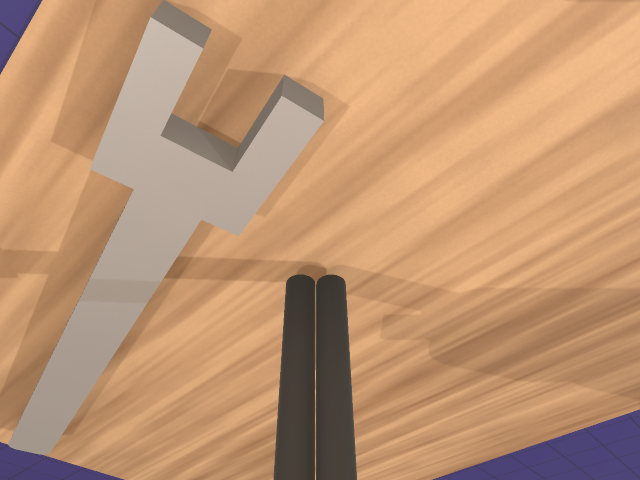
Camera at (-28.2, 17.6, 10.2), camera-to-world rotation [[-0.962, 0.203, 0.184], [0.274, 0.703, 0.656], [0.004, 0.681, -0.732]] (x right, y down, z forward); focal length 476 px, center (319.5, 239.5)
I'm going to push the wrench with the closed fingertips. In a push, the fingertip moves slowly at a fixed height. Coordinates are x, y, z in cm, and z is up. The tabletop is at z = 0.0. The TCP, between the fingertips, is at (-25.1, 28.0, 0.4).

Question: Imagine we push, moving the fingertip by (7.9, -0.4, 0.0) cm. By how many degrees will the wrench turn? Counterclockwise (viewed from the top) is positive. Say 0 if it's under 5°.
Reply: 0

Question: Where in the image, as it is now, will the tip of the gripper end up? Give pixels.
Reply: (82, 320)
